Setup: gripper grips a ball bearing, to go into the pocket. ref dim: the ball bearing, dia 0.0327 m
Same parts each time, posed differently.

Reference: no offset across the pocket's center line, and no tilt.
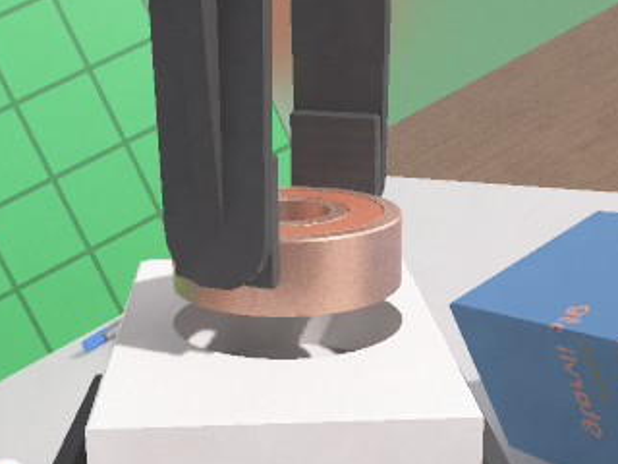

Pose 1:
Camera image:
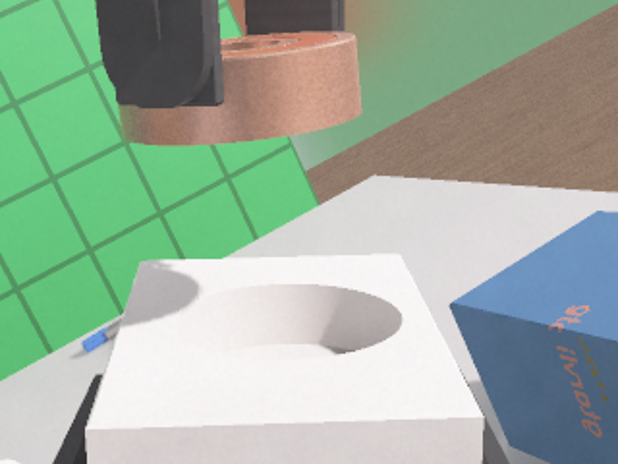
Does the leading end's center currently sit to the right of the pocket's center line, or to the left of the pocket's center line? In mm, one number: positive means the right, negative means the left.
-5.8

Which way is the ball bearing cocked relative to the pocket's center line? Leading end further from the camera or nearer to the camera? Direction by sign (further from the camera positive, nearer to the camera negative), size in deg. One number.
0.0

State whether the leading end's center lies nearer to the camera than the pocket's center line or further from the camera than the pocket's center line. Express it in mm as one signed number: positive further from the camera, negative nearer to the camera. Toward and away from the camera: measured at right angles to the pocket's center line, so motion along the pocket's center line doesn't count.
-2.2
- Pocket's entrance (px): (287, 317)
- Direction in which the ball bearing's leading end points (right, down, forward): [0.10, 0.96, 0.25]

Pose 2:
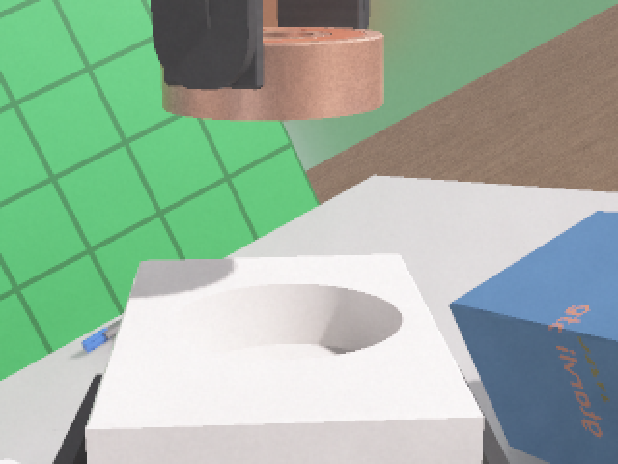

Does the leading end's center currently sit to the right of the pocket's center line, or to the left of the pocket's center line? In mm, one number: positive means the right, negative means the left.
-1.7

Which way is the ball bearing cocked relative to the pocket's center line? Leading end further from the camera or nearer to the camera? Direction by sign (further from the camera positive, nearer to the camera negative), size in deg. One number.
0.0

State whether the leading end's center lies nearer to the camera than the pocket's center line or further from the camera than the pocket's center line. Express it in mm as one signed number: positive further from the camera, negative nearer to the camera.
+11.7
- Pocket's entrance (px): (287, 317)
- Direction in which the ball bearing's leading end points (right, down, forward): [0.01, 0.97, 0.25]

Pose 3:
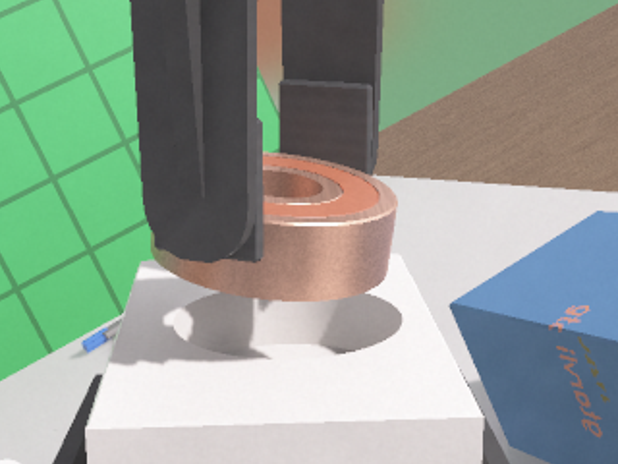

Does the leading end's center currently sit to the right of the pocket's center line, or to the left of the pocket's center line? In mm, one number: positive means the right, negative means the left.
-2.4

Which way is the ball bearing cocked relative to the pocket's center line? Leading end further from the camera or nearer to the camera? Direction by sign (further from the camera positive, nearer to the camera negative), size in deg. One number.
+4.5

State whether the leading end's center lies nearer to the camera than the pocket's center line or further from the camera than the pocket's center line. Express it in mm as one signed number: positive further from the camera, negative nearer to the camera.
-5.5
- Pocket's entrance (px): (287, 317)
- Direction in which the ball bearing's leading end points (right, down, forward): [-0.11, 0.94, 0.32]

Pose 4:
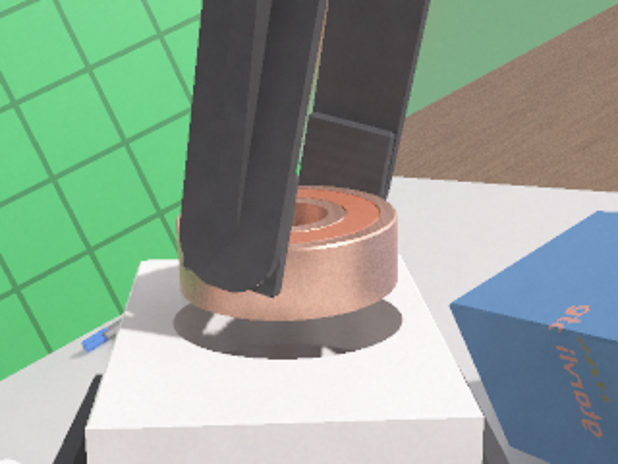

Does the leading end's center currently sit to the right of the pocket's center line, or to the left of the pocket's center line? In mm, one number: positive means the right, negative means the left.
+0.2

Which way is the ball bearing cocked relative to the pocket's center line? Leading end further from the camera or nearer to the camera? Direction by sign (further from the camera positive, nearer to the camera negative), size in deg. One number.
+3.2

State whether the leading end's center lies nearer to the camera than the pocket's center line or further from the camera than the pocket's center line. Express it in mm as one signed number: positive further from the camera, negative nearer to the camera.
+7.0
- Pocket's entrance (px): (287, 317)
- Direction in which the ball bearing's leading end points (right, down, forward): [0.04, 0.95, 0.30]
